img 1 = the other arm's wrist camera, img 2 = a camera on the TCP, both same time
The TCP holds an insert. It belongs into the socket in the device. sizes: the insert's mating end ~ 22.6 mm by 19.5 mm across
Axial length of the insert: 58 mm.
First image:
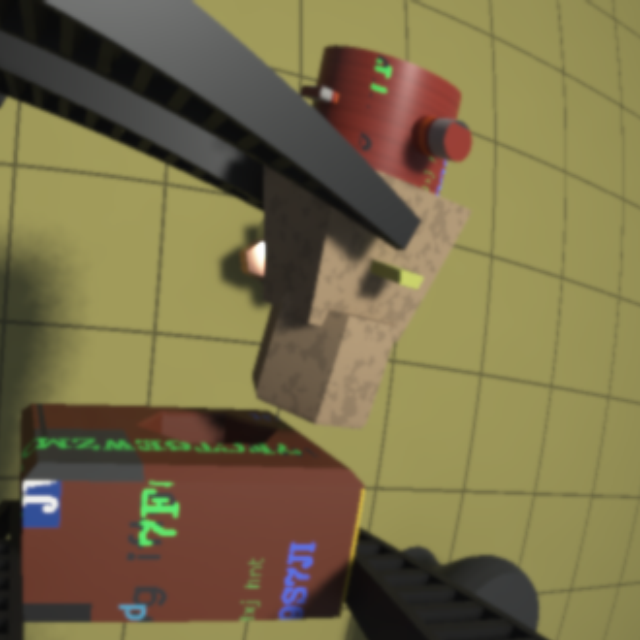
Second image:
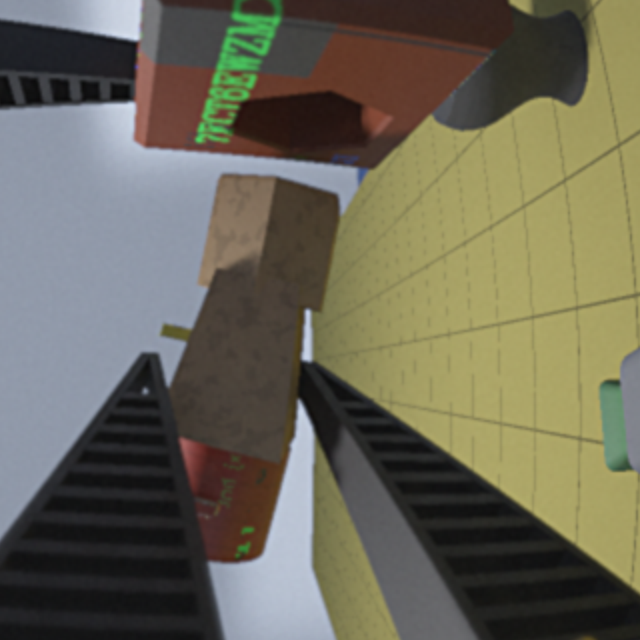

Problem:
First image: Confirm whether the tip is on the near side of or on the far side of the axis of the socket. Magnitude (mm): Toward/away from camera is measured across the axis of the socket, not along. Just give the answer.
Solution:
far side, 5.7 mm
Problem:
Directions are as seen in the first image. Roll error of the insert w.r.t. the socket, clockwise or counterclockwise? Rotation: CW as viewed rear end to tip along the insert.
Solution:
counterclockwise
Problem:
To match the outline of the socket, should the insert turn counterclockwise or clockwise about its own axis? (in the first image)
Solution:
clockwise
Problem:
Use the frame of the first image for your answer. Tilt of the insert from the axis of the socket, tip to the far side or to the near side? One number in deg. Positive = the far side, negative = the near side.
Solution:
4
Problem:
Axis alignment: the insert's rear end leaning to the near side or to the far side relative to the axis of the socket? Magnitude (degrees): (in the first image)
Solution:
near side, 4°
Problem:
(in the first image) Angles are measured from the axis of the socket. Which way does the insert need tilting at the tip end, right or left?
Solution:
Right
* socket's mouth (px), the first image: [208, 426]
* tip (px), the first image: [305, 404]
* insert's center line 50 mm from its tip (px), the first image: [383, 119]
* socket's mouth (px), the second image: [308, 125]
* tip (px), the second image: [282, 189]
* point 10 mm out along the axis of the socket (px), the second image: [308, 191]
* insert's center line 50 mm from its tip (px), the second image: [217, 490]
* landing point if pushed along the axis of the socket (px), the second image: [283, 162]
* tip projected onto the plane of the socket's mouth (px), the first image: [302, 430]
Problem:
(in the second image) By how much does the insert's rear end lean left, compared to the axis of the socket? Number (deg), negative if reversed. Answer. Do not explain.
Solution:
10
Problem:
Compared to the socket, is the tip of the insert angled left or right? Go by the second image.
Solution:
Right.
